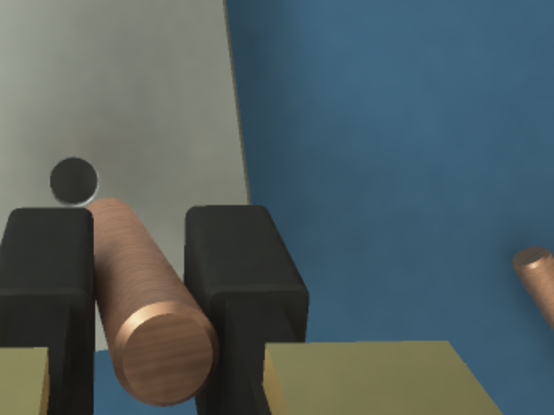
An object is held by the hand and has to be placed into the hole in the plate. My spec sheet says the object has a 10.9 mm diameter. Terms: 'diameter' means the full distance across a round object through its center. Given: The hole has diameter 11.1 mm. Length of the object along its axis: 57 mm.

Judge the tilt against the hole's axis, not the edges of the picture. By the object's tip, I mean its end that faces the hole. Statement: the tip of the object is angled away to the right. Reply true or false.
false
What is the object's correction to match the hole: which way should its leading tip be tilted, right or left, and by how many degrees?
Right, 4 degrees
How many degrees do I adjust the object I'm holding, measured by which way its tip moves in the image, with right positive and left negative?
4°
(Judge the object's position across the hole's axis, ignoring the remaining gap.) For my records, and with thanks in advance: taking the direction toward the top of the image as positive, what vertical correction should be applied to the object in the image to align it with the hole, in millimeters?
+2.4 mm
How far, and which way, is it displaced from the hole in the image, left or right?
6.5 mm right
